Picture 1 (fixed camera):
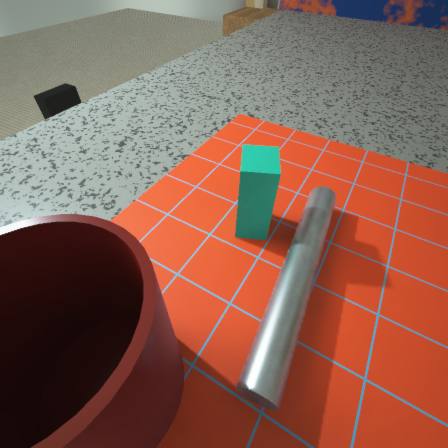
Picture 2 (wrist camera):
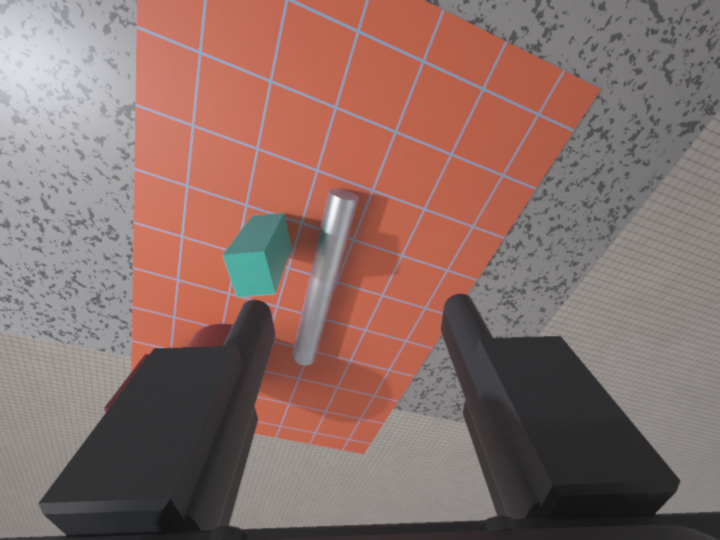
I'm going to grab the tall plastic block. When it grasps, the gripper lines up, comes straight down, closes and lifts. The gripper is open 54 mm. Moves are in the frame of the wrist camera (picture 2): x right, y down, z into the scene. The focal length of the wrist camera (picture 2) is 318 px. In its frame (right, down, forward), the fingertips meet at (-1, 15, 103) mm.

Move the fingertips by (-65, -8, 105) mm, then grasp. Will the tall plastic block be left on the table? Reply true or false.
false

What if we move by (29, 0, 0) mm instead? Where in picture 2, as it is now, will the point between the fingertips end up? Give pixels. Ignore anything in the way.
(447, 316)

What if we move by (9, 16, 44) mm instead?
(377, 336)
